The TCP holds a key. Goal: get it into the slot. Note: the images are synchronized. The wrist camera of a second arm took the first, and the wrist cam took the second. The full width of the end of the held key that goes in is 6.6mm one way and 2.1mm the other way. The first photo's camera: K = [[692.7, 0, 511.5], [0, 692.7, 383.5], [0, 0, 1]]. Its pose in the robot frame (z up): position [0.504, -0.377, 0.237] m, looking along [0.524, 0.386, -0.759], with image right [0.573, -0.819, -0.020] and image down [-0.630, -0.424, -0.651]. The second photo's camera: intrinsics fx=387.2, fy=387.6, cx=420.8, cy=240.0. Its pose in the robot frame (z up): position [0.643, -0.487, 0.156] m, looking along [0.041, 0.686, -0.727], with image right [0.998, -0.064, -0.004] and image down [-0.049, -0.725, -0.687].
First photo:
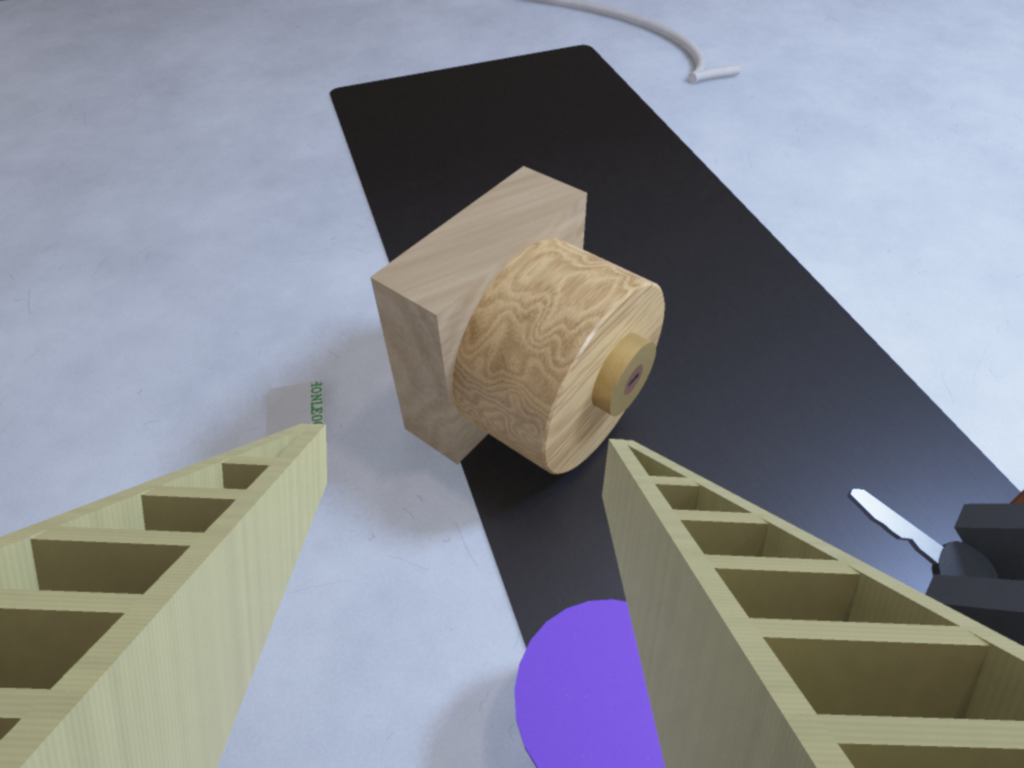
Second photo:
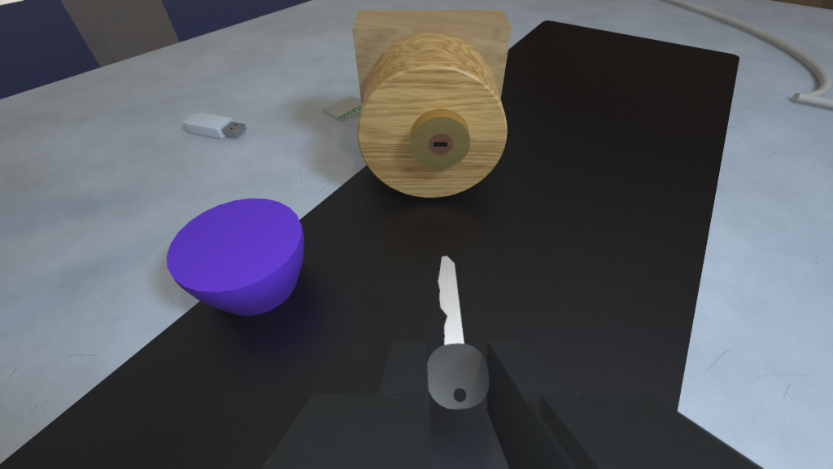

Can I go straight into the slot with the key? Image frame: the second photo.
Not yet. Swing the key's tail end 3° left and 18° towards the camera, pivoting on its leading end. Shift the key 1 mm right and 3 mm away from the camera. Then slide it straight in.
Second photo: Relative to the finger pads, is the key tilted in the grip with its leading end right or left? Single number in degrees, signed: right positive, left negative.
-4
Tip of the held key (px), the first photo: [849, 492]
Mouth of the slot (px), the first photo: [633, 379]
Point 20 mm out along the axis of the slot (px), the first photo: [682, 405]
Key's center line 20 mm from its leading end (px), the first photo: [905, 532]
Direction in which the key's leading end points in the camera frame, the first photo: [-0.79, -0.60, 0.13]
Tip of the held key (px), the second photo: [444, 257]
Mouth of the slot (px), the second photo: [440, 144]
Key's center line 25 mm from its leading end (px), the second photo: [451, 325]
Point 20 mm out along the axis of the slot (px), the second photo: [441, 167]
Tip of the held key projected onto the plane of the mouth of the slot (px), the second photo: [437, 138]
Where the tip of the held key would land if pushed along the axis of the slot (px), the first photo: [632, 376]
